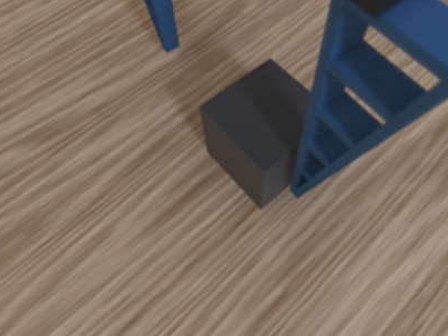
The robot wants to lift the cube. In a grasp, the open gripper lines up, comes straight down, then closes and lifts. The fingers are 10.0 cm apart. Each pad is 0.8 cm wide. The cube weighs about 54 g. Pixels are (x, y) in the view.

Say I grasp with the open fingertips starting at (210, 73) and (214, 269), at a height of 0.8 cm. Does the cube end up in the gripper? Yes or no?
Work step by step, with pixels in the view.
Way in: clear.
The fingers overlap it by 3.1 cm from their tips.
They meet a corner or a slope.
That's too steep for friction to hold.
Answer: No
